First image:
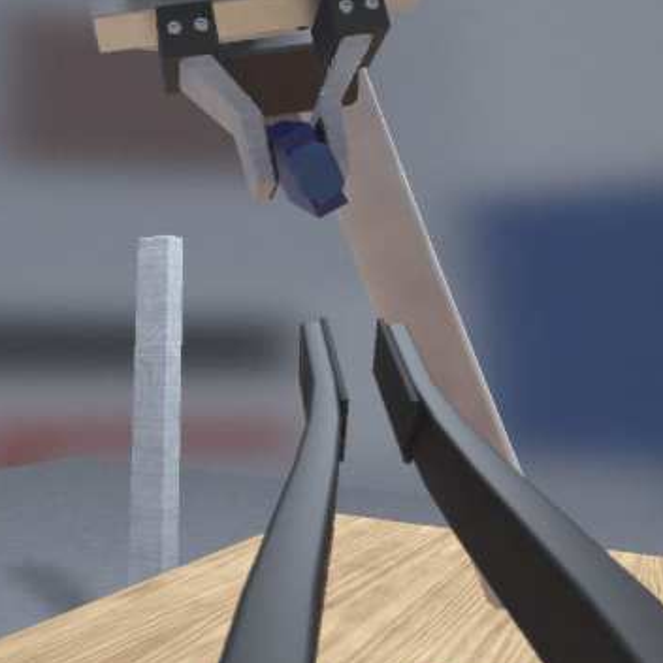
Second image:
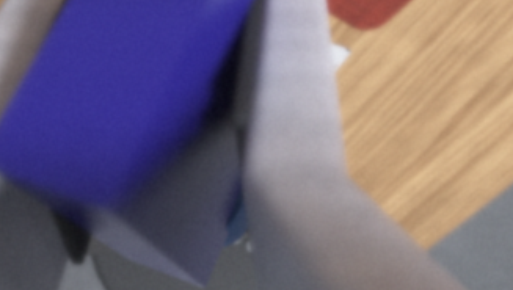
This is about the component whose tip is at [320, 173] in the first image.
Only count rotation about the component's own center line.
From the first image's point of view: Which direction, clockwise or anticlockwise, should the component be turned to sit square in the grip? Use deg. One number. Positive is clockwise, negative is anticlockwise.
19.7
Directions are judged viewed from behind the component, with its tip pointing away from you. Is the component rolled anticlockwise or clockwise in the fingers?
Clockwise
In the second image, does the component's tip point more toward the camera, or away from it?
Away
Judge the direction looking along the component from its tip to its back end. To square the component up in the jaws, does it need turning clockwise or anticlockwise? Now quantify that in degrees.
Clockwise, 19.7°
